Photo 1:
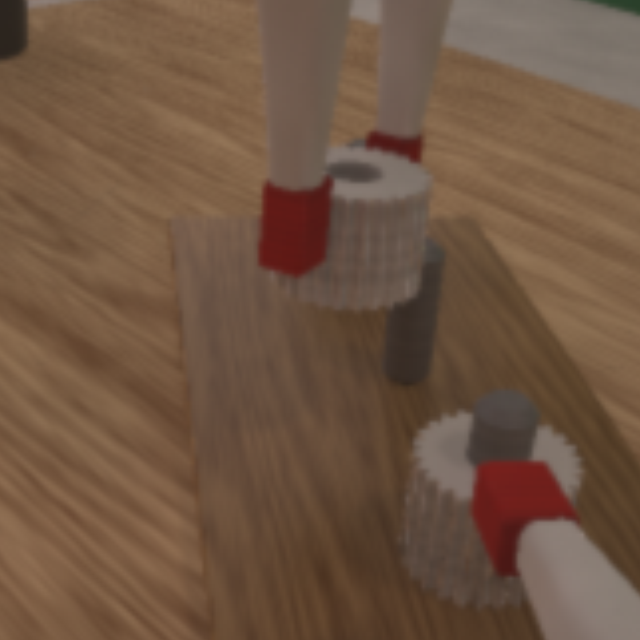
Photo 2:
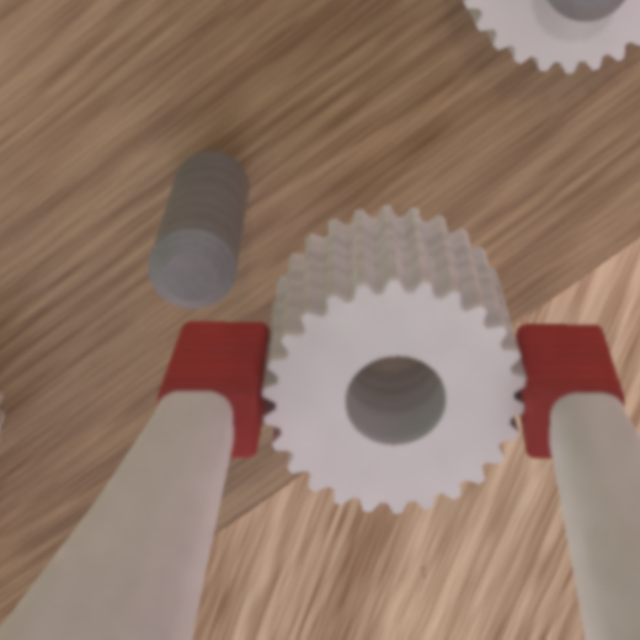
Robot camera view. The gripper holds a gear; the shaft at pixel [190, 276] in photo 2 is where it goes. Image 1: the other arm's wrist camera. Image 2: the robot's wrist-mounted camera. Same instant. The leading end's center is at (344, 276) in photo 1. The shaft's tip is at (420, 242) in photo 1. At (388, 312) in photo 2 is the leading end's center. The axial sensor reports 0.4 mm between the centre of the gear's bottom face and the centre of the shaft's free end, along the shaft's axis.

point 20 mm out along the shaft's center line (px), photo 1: (431, 147)
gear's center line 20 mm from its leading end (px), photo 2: (395, 399)
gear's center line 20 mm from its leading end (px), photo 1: (354, 173)
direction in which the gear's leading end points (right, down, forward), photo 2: [-0.08, -0.32, 0.95]
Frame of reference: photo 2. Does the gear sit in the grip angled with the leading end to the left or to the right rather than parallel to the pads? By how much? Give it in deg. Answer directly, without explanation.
left, 2.7°
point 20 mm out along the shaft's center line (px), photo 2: (171, 361)
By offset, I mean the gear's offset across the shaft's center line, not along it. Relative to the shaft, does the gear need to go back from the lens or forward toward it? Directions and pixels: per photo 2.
Forward toward the lens, 3.5 mm.
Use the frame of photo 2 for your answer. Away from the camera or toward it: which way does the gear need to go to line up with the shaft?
toward
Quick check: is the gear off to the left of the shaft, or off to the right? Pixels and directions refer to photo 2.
It's off to the right.
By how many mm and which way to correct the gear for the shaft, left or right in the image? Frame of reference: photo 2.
23.4 mm left
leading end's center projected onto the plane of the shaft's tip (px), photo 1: (344, 278)
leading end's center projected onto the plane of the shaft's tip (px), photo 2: (388, 310)
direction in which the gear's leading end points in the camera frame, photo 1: [-0.05, 0.89, 0.45]
